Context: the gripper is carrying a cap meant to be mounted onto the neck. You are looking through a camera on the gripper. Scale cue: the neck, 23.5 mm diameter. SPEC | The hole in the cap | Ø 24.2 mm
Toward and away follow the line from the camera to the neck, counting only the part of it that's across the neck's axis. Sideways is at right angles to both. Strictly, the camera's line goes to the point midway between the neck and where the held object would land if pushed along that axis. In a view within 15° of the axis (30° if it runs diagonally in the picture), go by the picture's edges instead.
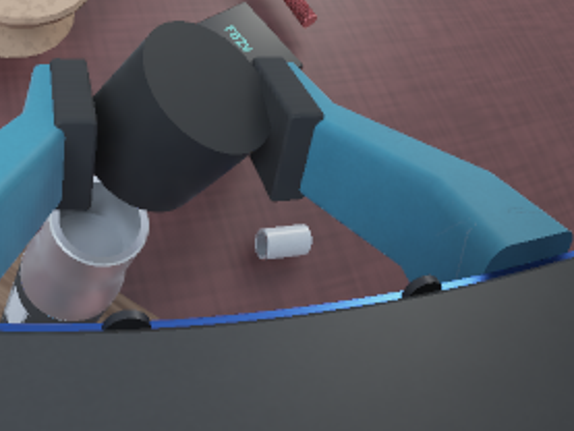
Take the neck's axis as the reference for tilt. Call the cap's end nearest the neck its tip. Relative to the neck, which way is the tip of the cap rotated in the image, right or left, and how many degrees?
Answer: Left, 15.1 degrees

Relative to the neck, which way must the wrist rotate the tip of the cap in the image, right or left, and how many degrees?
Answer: Right, 15.1 degrees

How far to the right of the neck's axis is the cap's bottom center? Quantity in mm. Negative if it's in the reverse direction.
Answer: 1

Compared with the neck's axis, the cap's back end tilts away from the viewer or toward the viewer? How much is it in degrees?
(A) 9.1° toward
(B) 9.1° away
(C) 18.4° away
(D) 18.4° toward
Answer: B

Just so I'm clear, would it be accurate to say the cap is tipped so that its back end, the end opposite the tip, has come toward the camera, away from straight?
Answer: No

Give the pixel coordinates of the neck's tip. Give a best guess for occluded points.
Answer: (100, 218)

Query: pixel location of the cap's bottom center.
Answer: (141, 148)

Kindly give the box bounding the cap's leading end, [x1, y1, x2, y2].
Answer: [78, 88, 199, 212]

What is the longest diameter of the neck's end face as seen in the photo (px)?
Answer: 97 px

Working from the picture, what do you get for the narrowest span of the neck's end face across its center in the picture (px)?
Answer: 86 px

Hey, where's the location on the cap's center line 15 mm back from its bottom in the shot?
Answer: (186, 107)

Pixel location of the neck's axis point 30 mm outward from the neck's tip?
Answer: (132, 155)

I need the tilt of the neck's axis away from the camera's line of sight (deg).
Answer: 27.5°

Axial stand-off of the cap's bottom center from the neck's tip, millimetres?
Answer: 32 mm

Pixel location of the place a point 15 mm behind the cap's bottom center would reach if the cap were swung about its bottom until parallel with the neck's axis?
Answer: (163, 105)

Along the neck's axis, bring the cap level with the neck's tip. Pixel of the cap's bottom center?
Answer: (104, 218)
